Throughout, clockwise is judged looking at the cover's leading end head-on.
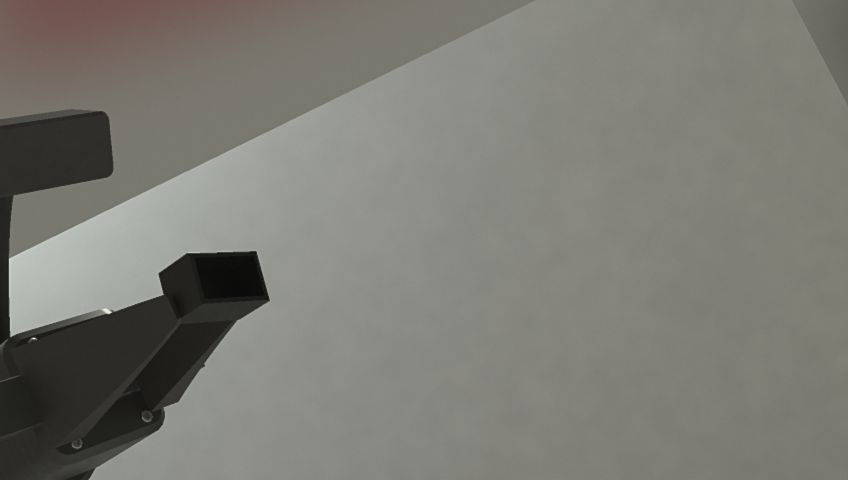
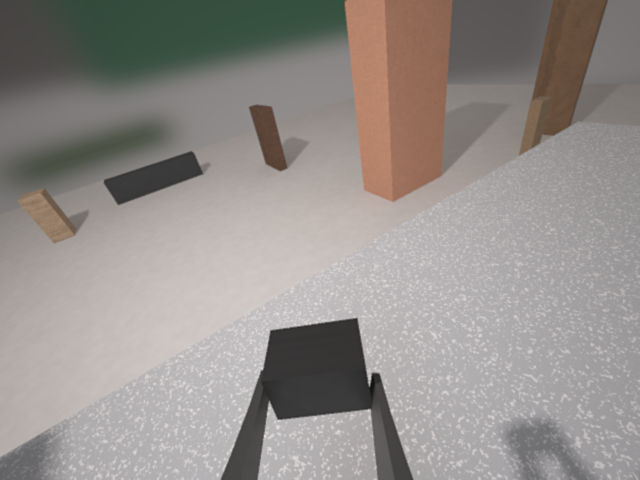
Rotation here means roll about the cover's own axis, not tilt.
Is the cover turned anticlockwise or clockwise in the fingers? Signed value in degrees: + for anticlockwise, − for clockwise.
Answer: -11.2
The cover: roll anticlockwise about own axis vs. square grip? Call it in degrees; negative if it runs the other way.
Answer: -11.2
